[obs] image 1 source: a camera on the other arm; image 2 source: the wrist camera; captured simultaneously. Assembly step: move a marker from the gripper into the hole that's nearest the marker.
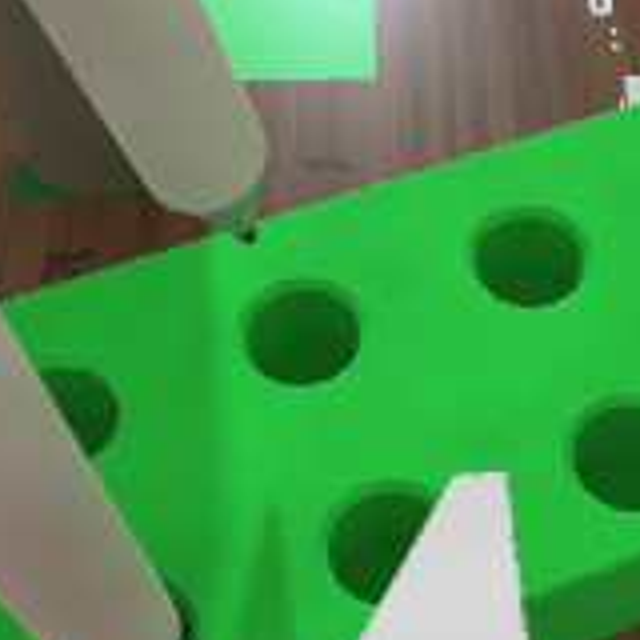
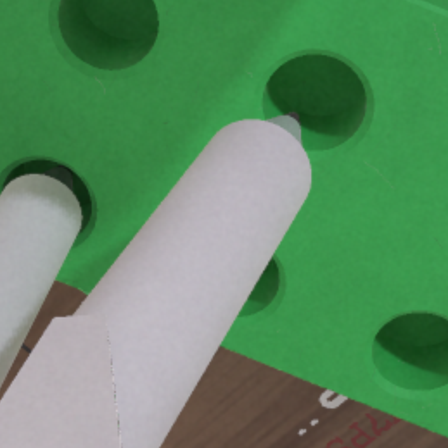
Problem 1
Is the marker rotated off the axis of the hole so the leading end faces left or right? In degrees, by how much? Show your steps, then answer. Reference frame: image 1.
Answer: Leading end at [249, 239]
50 mm back along its center line: [140, 41]
If it were straight, that would be at [190, 2]
The difference has a component of 57.5 px left
At about 7.94 px/mm, that's 57.5 / 7.94 = 7.2 mm
Its back end leans asin(7.2 / 50) = 8° that way, so its leading end points right
So: 8° right
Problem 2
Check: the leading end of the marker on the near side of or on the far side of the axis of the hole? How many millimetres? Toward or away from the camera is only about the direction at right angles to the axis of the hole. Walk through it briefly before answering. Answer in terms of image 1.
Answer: Image 1: leading end at [249, 239], hole at [302, 332]
Image 2: leading end at [294, 117], hole at [313, 106]
Let g be the gap along the axis, d the offset away from image 1's camera, and s the offset to the right in image 1
s ≈ -5.1 mm
In image 1 it looks 16.4 mm out along the axis: 0.55 g + 0.83 d + 0.02 s = 16.4
In image 2 it looks 2.4 mm out along the axis: 0.38 g - 0.87 d + 0.32 s = 2.4
Solving: g = 22.3 mm, d = 5.1 mm
So: 5.1 mm to the far side
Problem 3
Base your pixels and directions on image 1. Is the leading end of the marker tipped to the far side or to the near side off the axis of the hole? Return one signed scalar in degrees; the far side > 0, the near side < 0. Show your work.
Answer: If it were straight, the marker would be seen about 38° from end-on
It's seen about 34° from end-on
Its back end leans 38 - 34 = 4° to the near side, so its leading end points to the far side
So: 4
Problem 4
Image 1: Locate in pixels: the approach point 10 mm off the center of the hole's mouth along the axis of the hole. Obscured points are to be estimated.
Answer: [295, 300]
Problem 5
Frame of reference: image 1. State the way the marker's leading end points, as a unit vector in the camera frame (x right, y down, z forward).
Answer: [0.10, 0.34, 0.94]
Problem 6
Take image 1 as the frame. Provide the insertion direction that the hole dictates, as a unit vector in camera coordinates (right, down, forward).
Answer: [-0.02, 0.45, 0.89]
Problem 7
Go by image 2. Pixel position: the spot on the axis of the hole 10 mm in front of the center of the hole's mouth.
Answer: [309, 126]
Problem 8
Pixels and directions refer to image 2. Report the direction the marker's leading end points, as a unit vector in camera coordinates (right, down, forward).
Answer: [0.38, -0.52, 0.76]
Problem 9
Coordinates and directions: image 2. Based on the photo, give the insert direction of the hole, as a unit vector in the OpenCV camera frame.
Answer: [0.22, -0.54, 0.81]
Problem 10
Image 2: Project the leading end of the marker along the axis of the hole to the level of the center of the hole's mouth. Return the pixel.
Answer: [304, 73]
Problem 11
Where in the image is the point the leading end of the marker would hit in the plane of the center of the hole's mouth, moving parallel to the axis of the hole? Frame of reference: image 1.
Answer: [268, 314]
